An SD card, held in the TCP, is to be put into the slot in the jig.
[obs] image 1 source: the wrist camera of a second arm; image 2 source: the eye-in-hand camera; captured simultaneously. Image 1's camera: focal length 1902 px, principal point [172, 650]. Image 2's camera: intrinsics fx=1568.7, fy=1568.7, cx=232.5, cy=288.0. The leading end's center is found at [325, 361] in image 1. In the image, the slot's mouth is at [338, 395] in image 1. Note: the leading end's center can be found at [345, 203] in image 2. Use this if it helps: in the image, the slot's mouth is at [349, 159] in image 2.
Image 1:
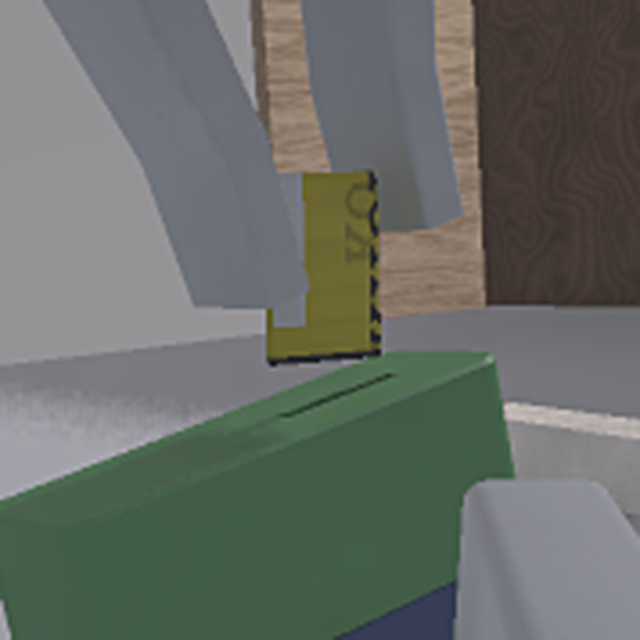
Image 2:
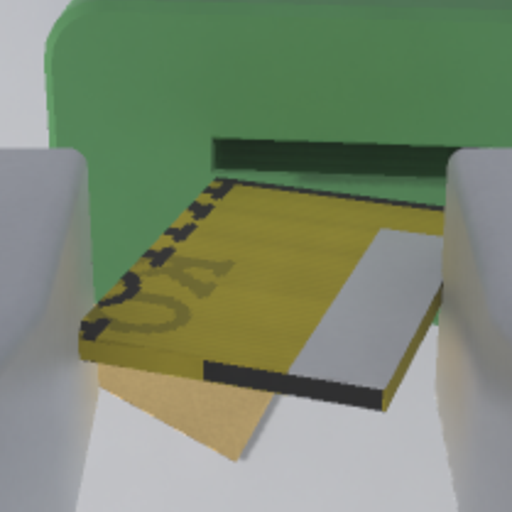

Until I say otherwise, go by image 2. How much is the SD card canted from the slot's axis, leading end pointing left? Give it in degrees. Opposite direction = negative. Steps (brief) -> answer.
Leading end at [345, 203]
30 mm back along its center line: [231, 360]
If it were straight, that would be at [321, 371]
The difference has a component of 91.3 px left
At about 13.91 px/mm, that's 91.3 / 13.91 = 6.6 mm
Its rear end leans asin(6.6 / 30) = 13° that way, so its leading end points right
So: -13
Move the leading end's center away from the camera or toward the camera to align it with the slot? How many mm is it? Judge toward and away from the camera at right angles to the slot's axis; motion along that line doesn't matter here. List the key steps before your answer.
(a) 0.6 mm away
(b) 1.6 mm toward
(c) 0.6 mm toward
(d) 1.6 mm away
Image 2: leading end at [345, 203], slot at [349, 159]
Image 1: leading end at [325, 361], slot at [338, 395]
Let g be the gap along the axis, d the offset away from image 2's camera, and s the offset to the right in image 2
s ≈ 0.2 mm
In image 2 it looks 3.8 mm out along the axis: 0.38 g + 0.93 d = 3.8
In image 1 it looks 6.2 mm out along the axis: 0.98 g + 0.18 d - 0.11 s = 6.2
Solving: g = 6.1 mm, d = 1.6 mm
So: b
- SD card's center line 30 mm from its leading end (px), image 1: [320, 184]
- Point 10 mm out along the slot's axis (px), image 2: [342, 203]
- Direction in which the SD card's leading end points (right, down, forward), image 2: [0.33, -0.42, 0.84]
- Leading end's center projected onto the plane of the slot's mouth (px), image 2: [348, 177]
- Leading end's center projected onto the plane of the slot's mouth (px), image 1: [331, 394]
